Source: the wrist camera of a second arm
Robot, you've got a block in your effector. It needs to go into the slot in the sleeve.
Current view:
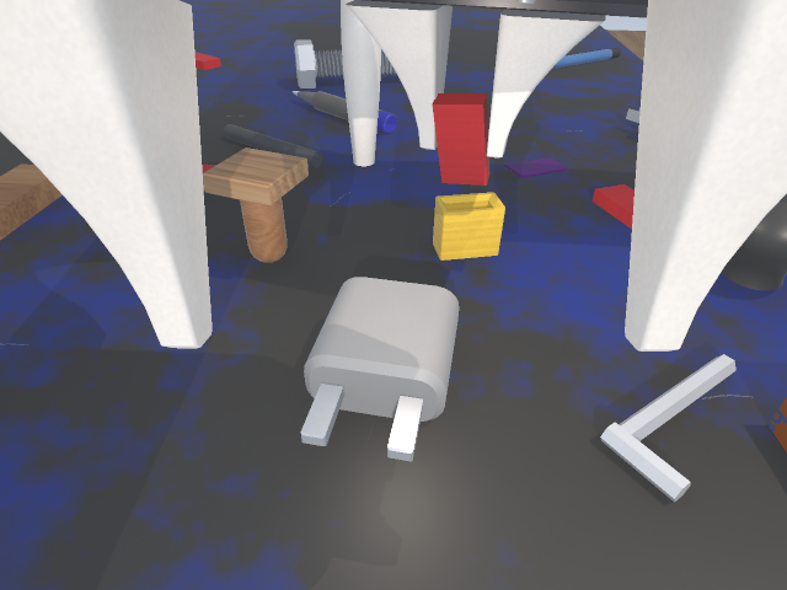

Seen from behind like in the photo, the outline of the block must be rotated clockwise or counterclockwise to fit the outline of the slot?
counterclockwise
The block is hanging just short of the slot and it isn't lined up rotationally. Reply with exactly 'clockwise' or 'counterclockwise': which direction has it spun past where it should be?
clockwise
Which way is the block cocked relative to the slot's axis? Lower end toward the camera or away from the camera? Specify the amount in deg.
away, 16°
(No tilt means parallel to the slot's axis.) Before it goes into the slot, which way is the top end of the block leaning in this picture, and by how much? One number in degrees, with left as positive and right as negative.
8°
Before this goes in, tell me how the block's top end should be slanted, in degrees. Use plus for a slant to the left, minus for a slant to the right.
-8°
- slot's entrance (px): (470,202)
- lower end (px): (465,178)
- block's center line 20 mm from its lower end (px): (462,134)
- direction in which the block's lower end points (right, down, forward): [0.17, 0.62, 0.77]
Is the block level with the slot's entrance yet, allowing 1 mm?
no
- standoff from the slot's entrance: 11.5 mm
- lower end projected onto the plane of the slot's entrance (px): (463,205)
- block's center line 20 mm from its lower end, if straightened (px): (471,126)
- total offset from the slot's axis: 4.2 mm
